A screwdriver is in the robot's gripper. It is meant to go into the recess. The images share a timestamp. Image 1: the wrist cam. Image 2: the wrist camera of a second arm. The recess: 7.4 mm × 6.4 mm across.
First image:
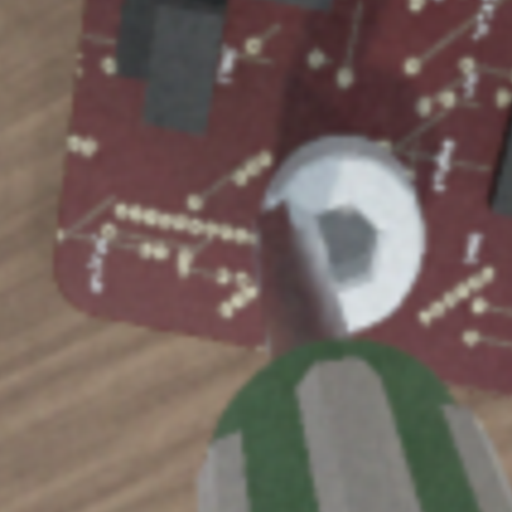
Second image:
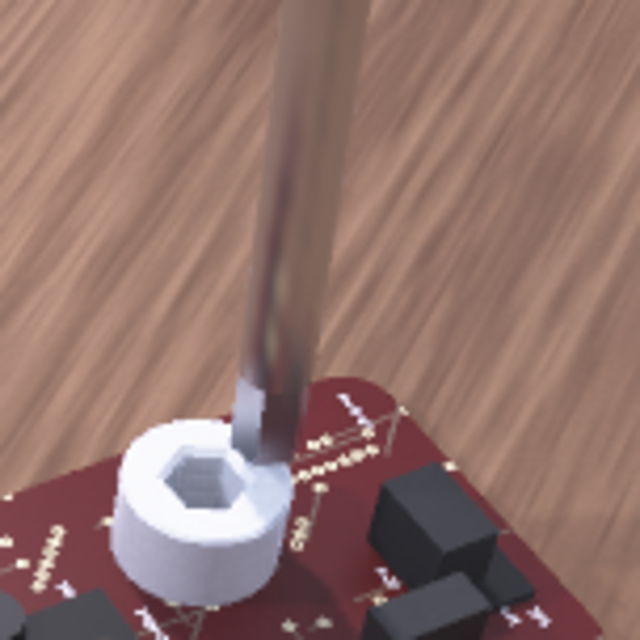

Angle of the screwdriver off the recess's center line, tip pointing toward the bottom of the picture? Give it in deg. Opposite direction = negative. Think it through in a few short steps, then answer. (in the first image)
Tip at (284, 235)
50 mm back along its center line: (325, 426)
If it were straight, that would be at (285, 411)
The difference has a component of 14.6 px toward the bottom of the picture
At about 14.91 px/mm, that's 14.6 / 14.91 = 1.0 mm
Its back end leans asin(1.0 / 50) = 1° that way, so its tip points toward the top of the picture
Answer: -1
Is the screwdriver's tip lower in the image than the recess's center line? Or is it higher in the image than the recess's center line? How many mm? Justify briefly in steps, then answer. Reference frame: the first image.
Tip at (284, 235), recess at (341, 246)
Gap along the axis ≈ 2.1 mm
Pushed straight in, it lands at (284, 230)
Its miss has a component of 15.4 px toward the top of the picture
Scale that way ≈ 11.83 px/mm
Offset = 15.4 / 11.83 = 1.3 mm
Answer: 1.3 mm higher
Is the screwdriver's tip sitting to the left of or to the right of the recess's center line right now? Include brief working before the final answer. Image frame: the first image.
Tip at (284, 235), recess at (341, 246)
Gap along the axis ≈ 2.1 mm
Pushed straight in, it lands at (284, 230)
Its miss has a component of 57.6 px to the left
Scale that way ≈ 10.78 px/mm
Offset = 57.6 / 10.78 = 5.3 mm
Answer: left
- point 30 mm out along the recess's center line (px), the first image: (351, 339)
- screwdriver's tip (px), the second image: (265, 444)
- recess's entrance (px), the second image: (207, 478)
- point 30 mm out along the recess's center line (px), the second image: (256, 226)
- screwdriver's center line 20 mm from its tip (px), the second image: (287, 282)
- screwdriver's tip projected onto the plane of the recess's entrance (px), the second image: (262, 461)
